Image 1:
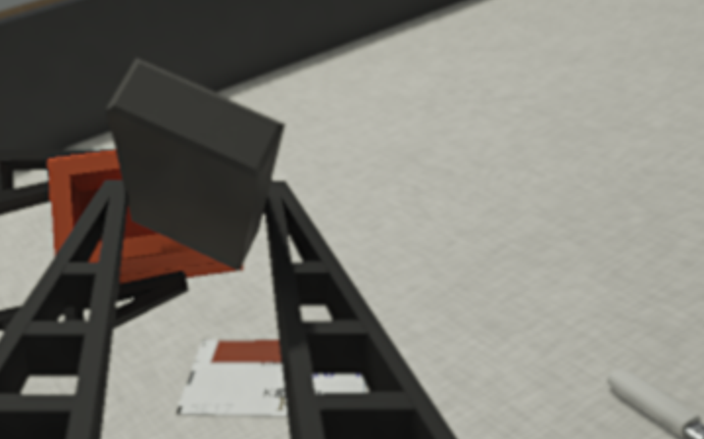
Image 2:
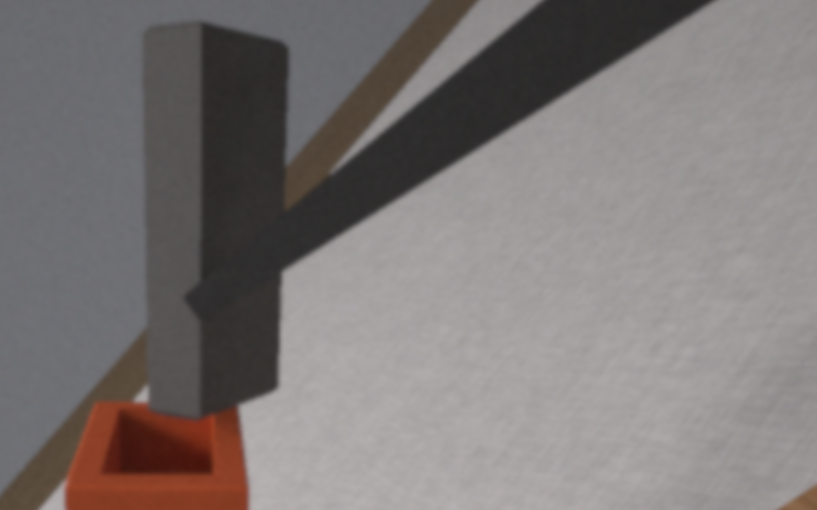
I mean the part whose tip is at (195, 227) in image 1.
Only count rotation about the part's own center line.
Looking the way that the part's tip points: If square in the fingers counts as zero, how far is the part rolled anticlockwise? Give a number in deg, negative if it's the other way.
-26

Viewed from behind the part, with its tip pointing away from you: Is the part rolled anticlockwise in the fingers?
no
